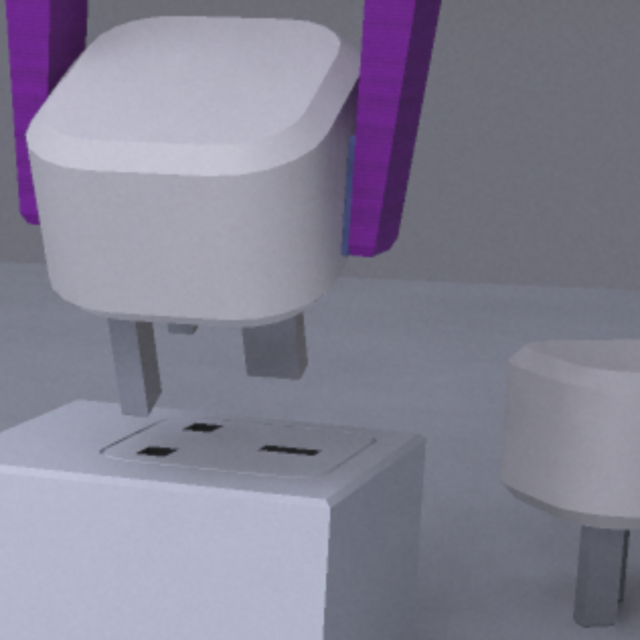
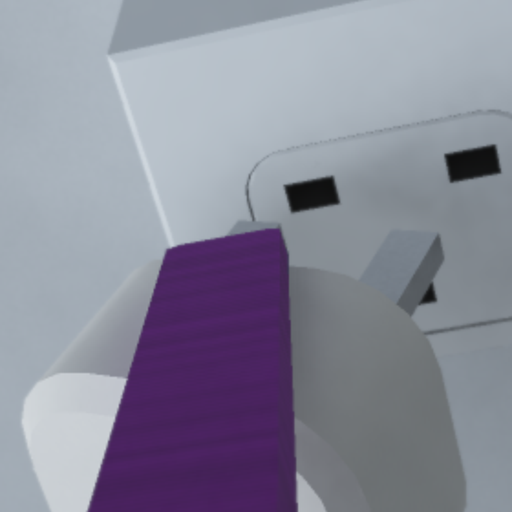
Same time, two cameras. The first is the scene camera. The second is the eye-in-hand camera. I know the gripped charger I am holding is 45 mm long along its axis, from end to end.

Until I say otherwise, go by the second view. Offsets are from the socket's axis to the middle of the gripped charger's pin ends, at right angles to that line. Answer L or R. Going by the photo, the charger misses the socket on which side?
L

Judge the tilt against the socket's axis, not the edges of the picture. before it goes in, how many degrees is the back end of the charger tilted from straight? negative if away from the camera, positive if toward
-2°

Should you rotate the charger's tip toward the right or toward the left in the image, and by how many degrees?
Toward the left, 24°
